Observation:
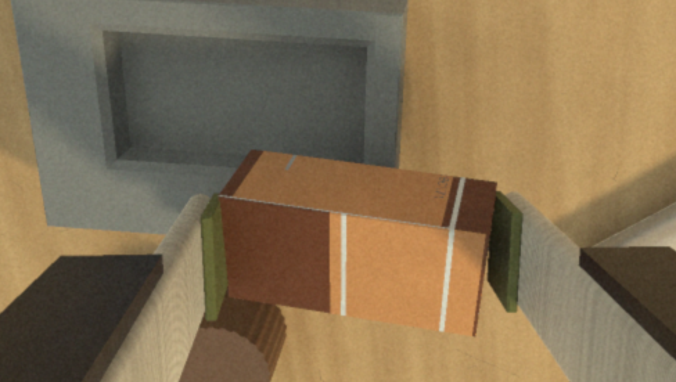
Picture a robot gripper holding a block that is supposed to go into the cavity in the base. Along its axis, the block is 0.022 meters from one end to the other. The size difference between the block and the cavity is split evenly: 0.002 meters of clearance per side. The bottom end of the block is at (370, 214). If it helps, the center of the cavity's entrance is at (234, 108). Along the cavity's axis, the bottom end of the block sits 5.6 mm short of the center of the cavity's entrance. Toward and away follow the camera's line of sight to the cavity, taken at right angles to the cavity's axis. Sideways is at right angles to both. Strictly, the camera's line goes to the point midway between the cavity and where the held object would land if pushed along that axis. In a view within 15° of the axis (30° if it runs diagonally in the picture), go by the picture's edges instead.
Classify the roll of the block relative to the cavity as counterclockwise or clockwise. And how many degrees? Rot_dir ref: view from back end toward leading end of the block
Clockwise, 1 degree

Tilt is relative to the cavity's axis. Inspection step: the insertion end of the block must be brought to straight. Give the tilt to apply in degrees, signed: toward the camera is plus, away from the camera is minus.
-11°

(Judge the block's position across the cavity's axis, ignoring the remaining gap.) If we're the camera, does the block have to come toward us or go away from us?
toward us

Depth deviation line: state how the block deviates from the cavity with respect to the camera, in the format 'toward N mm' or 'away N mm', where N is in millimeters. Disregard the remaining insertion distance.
away 7 mm

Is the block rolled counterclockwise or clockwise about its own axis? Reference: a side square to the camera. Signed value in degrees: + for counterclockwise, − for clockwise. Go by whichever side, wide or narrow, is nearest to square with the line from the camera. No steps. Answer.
16

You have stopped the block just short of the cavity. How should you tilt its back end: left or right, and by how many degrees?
Right, 2°

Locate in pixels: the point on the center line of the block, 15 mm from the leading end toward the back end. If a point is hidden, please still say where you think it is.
(356, 251)

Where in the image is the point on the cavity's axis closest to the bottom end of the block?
(228, 115)
